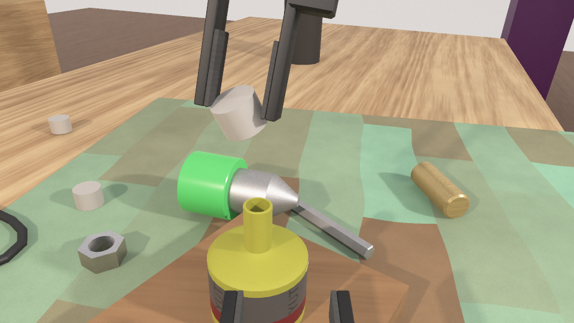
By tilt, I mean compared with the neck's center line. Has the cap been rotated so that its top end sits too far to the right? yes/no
no
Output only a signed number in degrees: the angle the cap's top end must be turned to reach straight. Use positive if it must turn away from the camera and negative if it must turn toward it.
9.9
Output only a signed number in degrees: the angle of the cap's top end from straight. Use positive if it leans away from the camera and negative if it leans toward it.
-9.9
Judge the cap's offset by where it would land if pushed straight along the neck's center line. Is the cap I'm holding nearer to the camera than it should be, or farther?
It's farther than it should be.
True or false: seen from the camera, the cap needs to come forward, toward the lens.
True
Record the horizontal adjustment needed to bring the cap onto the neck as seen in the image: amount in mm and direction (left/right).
3 mm right
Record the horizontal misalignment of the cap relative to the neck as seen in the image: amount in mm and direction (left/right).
3 mm left
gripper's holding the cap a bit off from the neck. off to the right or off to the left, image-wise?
to the left
